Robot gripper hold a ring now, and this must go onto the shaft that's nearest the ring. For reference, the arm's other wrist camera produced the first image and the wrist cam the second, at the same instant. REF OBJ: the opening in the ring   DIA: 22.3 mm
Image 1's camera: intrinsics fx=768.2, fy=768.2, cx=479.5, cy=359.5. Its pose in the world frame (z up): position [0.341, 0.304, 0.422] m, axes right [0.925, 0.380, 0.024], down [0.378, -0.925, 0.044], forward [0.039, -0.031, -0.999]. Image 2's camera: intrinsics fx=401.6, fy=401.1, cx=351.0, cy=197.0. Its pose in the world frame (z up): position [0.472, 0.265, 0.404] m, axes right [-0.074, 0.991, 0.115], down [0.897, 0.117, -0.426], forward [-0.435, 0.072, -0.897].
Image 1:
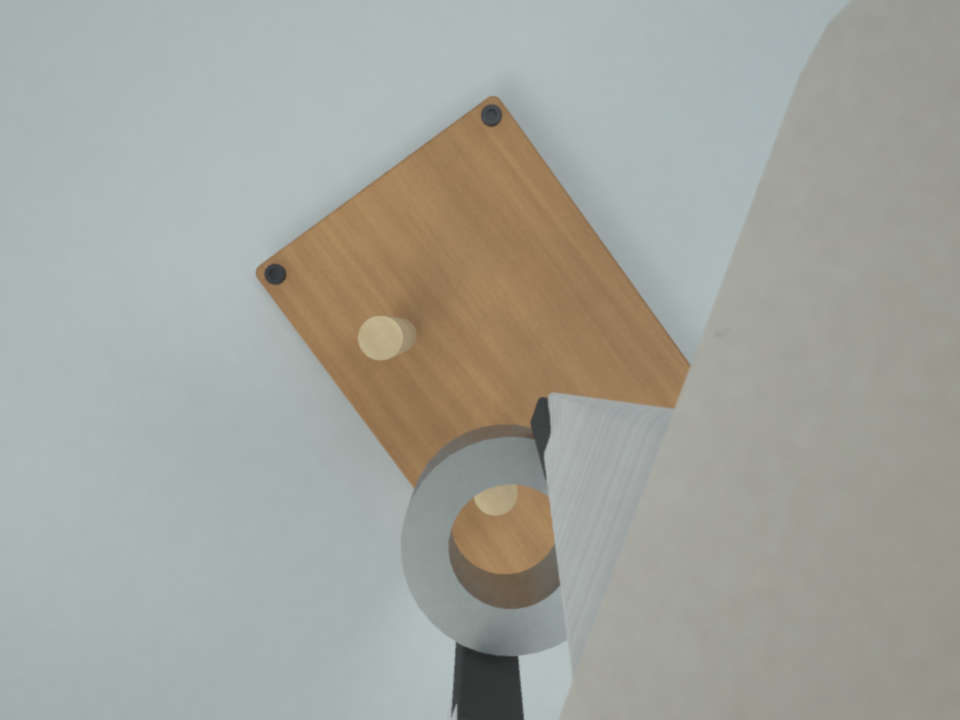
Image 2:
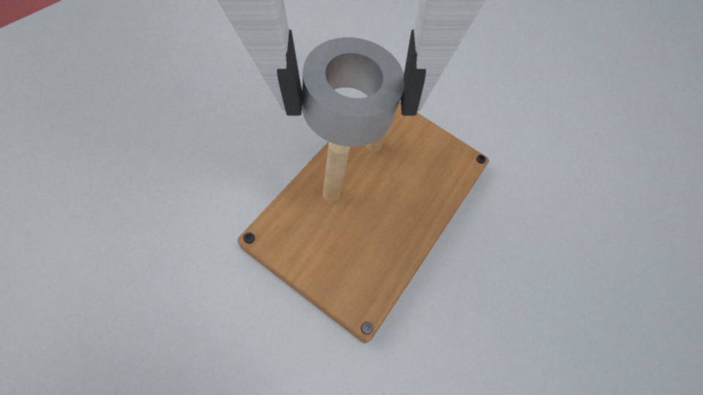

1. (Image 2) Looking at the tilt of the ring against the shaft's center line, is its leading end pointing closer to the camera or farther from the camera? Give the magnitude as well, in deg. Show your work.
If it were straight, the ring would be seen about 38° from end-on
It's seen about 39° from end-on
Its rear end leans 39 - 38 = 1° farther from the camera, so its leading end points closer to the camera
Final answer: 1° closer
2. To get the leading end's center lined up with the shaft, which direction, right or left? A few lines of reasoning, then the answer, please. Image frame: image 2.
Leading end at (348, 108), shaft at (339, 144)
Gap along the axis ≈ 29.1 mm
Pushed straight on, it lands at (341, 145)
Its miss has a component of 2.5 px right
Scale that way ≈ 2.04 px/mm
Offset = 2.5 / 2.04 = 1.2 mm
Final answer: left
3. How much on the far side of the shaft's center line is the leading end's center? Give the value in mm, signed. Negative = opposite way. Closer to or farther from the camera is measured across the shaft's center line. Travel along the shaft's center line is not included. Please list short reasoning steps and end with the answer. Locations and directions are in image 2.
Image 2: leading end at (348, 108), shaft at (339, 144)
Image 1: leading end at (505, 520), shaft at (495, 493)
Let g be the gap along the axis, d the offset away from image 2's camera, and s the offset to the right in image 2
s ≈ 1.2 mm
In image 2 it looks 15.8 mm out along the axis: 0.55 g + 0.84 d = 15.8
In image 1 it looks 5.5 mm out along the axis: 0.22 g - 0.59 d - 0.78 s = 5.5
Solving: g = 28.9 mm, d = -0.1 mm
Final answer: -0.1
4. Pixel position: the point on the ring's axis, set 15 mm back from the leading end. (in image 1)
(509, 539)
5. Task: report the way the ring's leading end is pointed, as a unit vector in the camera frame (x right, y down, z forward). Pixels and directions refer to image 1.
[-0.02, -0.03, 1.00]
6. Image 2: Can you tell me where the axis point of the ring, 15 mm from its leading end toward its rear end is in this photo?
(352, 83)
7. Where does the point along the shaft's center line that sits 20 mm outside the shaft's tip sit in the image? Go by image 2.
(343, 120)
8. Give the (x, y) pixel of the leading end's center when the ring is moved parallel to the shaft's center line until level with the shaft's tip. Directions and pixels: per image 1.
(498, 489)
